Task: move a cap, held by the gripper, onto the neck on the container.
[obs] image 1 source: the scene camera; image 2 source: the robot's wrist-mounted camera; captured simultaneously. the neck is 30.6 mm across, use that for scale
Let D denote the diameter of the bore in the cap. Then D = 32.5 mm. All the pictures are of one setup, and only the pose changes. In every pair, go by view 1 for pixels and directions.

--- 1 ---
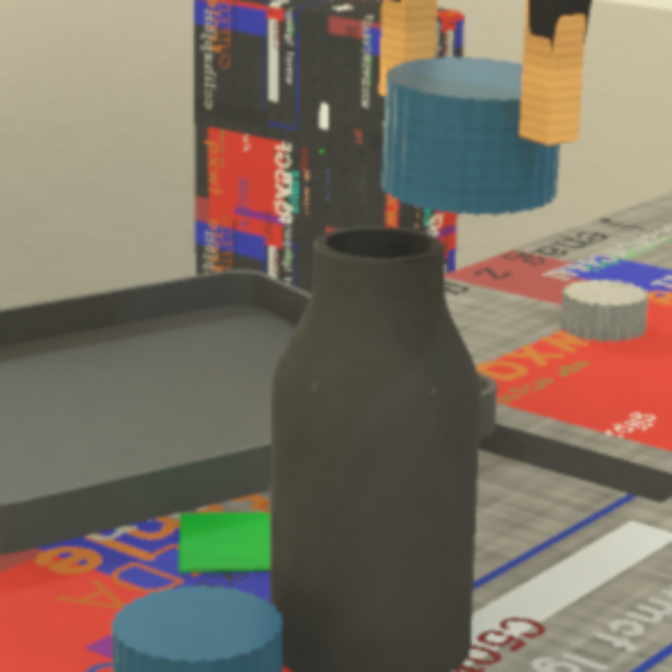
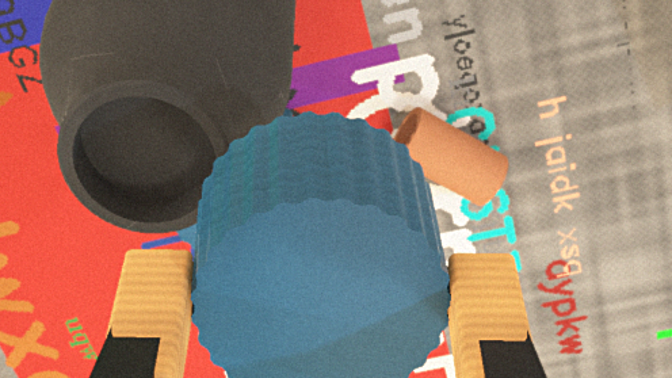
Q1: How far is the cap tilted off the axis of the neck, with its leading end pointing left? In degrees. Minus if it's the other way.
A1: 1
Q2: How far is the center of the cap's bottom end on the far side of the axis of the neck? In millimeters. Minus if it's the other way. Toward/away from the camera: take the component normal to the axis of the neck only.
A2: -22.9
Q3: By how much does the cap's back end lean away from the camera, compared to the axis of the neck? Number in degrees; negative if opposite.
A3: -2
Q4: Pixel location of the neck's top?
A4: (379, 243)
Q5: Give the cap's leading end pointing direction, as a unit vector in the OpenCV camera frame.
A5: [-0.05, 0.93, 0.37]

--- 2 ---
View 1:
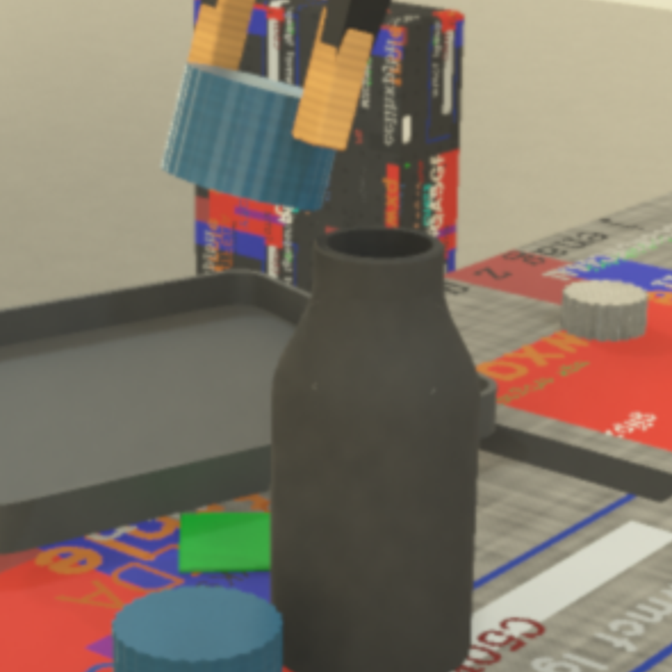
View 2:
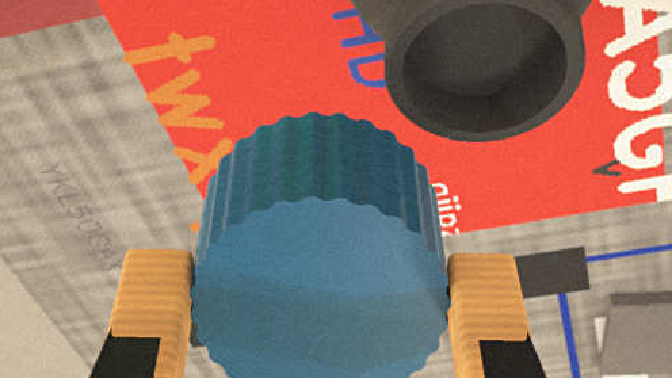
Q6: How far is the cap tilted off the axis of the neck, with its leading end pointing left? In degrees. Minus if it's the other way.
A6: 14
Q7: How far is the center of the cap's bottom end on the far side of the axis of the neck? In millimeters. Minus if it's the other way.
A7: 7.6
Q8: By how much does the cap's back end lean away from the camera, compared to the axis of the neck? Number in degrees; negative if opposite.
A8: 8
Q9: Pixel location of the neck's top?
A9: (379, 243)
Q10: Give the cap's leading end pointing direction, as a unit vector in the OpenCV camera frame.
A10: [-0.26, 0.95, 0.18]

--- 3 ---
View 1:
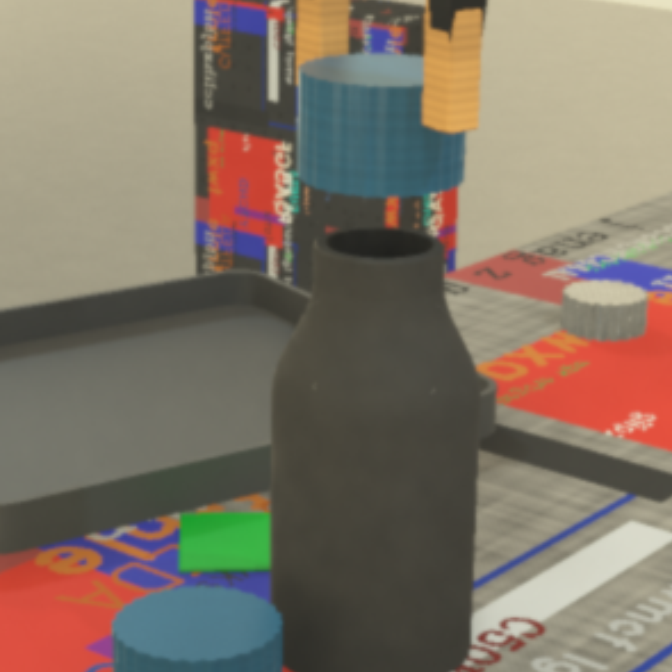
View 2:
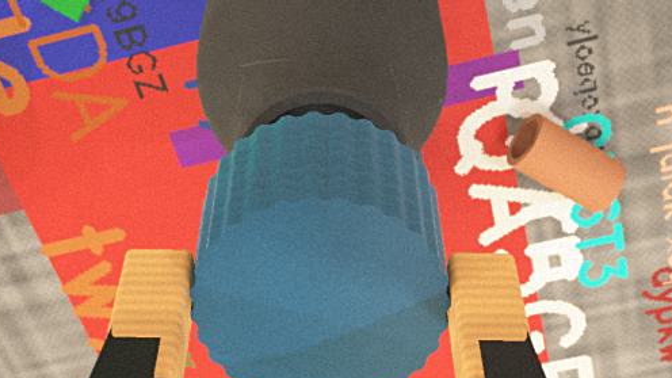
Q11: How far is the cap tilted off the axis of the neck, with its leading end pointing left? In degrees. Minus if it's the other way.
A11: 0
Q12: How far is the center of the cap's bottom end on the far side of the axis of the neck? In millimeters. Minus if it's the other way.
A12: 0.0
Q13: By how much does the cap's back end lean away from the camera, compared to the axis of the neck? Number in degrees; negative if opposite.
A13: 0
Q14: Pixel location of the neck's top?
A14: (379, 243)
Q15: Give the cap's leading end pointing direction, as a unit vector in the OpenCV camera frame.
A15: [-0.03, 0.94, 0.34]
